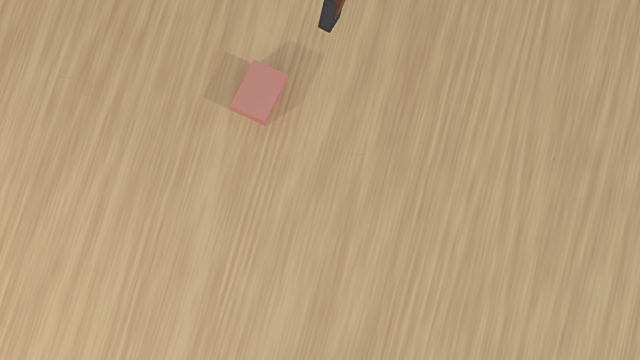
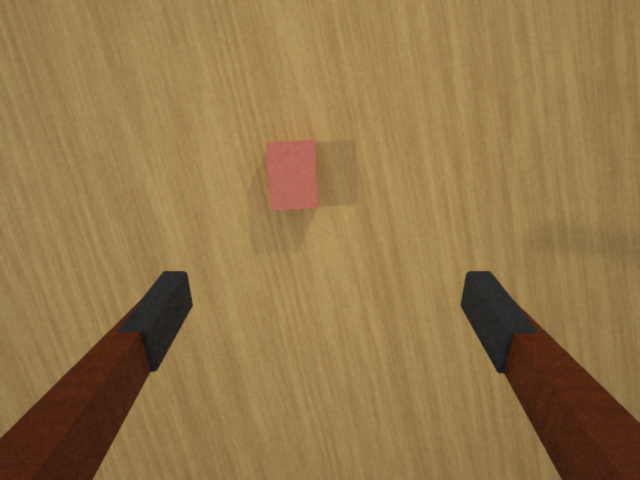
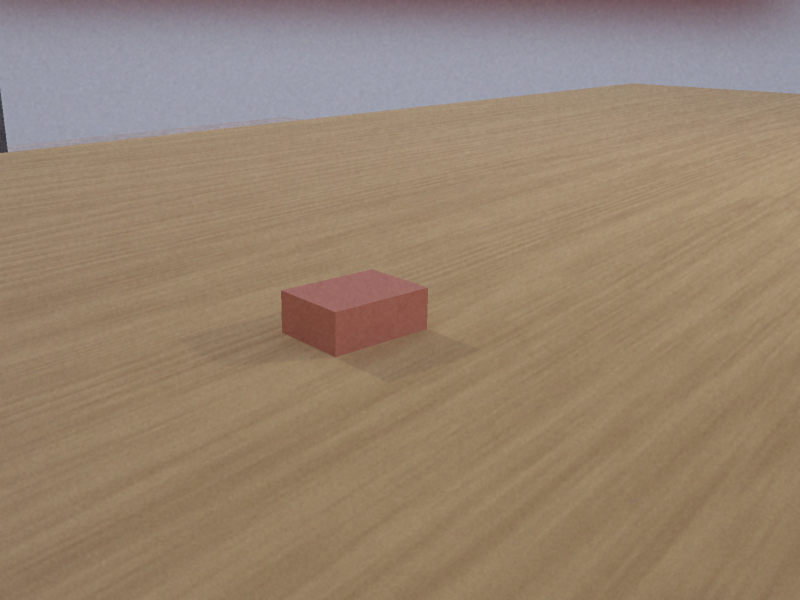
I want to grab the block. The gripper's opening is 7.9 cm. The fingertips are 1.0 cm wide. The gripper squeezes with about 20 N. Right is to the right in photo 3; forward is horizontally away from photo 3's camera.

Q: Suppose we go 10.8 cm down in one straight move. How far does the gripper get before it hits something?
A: About 8.2 cm
